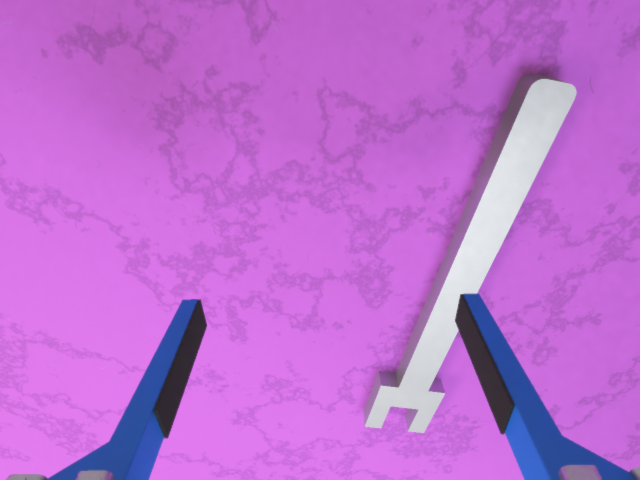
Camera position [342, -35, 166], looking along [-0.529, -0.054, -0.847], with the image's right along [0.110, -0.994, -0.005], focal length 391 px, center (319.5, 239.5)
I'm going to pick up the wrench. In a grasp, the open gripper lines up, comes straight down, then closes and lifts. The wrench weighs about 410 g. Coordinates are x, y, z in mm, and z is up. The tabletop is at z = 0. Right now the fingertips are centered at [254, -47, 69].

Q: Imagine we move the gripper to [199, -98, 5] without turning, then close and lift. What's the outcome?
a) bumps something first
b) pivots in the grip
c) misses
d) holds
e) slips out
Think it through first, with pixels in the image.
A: Open fingertips: [330, 314] and [483, 311]
Their height above the table: 5 mm
Way in: clear.
The fingers overlap it by 6 mm from their tips.
Width at the pads: 19 mm
Once gripped, the pads press on it about 5° from head-on.
Weight: about 410 g
Center of mass: [443, 313], 0 mm horizontally from the middle of where it's gripped
The pads can hold that.
Answer: d
